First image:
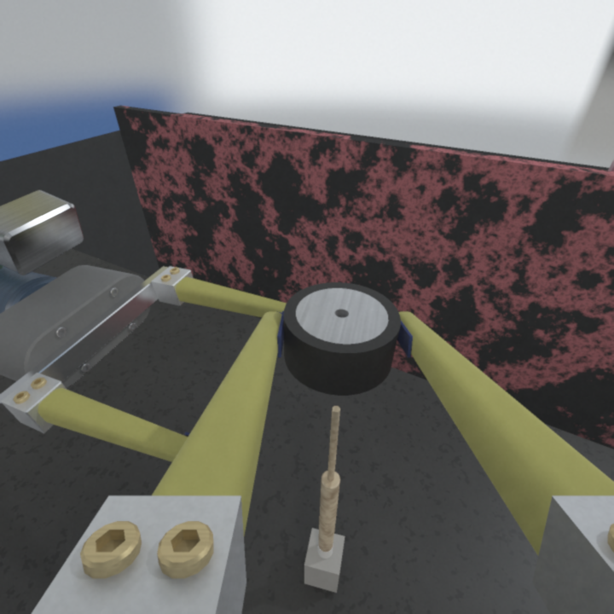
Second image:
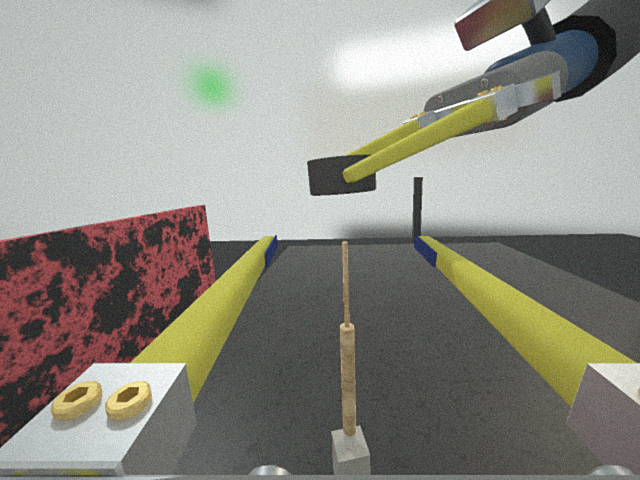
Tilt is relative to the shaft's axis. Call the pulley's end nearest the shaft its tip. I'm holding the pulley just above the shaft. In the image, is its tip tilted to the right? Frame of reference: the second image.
Yes
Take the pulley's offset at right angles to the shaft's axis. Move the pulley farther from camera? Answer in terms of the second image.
Yes
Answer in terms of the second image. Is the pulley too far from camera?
No
